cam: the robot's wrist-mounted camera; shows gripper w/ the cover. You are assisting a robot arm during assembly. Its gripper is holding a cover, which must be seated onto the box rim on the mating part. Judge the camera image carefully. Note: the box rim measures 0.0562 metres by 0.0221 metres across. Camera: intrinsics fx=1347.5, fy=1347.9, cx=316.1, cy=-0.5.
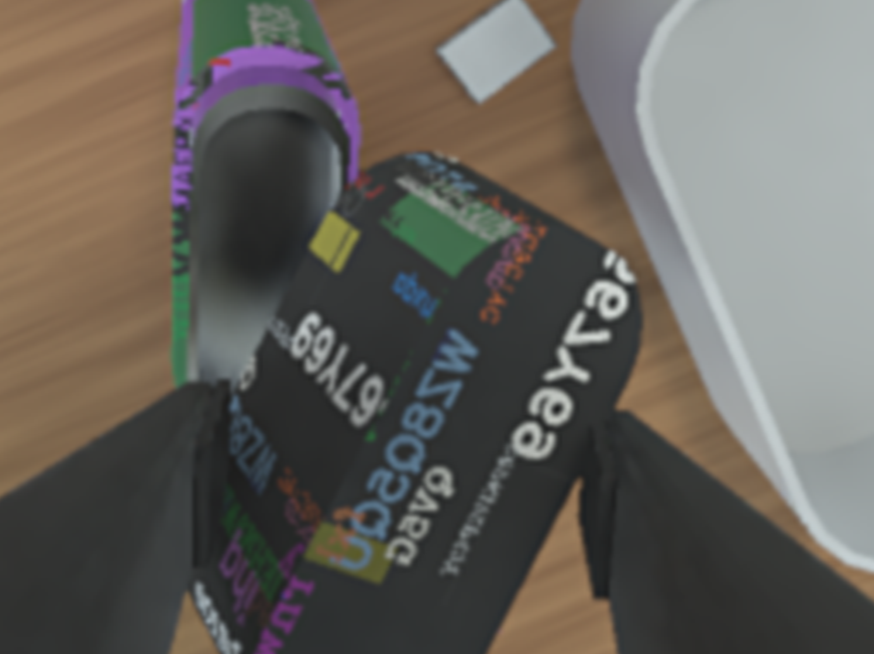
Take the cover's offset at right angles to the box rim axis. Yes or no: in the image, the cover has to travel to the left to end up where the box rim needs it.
Yes
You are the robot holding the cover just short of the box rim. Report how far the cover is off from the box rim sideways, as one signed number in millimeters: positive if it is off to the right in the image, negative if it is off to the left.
+7.5 mm
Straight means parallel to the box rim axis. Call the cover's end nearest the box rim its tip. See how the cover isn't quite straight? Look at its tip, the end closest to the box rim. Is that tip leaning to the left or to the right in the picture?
Left
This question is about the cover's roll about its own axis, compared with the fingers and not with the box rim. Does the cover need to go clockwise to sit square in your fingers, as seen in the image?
No
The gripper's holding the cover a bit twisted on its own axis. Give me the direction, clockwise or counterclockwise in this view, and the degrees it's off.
Clockwise, 29°
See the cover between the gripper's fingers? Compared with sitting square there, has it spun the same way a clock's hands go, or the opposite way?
It has spun the same way as a clock's hands, by 29°.
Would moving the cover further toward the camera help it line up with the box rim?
Yes
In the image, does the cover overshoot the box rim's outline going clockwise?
Yes.
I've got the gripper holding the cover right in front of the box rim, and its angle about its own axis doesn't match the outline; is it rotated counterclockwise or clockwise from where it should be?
It's rotated 29° clockwise from where it should be.
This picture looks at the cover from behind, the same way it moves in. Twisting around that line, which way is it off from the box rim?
Clockwise.
